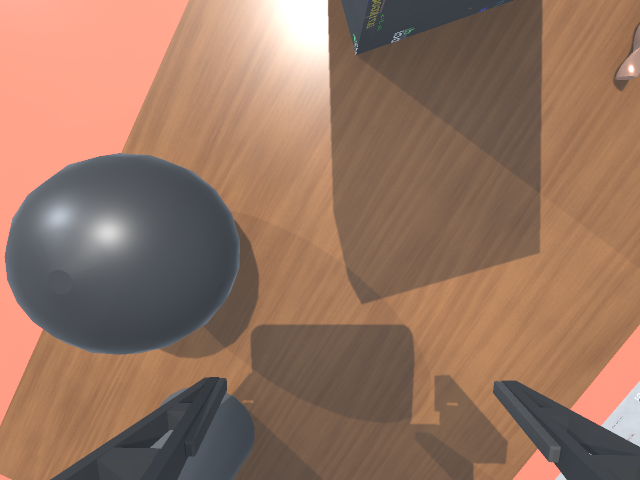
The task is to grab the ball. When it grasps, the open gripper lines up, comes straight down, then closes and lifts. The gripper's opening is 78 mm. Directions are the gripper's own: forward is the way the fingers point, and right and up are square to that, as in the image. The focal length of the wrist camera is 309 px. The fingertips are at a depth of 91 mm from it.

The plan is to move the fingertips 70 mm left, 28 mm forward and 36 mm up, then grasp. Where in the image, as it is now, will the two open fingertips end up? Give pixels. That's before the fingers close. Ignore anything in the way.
(58, 244) and (268, 245)

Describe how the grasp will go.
It's held firmly, and lifts cleanly.

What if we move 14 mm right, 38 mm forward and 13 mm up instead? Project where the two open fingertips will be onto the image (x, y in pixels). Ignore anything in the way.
(288, 297) and (479, 298)

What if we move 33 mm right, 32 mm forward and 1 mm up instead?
(336, 331) and (535, 332)

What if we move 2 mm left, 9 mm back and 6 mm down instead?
(210, 425) and (500, 429)

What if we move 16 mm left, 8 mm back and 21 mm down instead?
(164, 468) and (441, 472)

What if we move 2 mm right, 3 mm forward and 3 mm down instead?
(237, 386) and (492, 389)

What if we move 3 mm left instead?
(216, 383) and (481, 386)
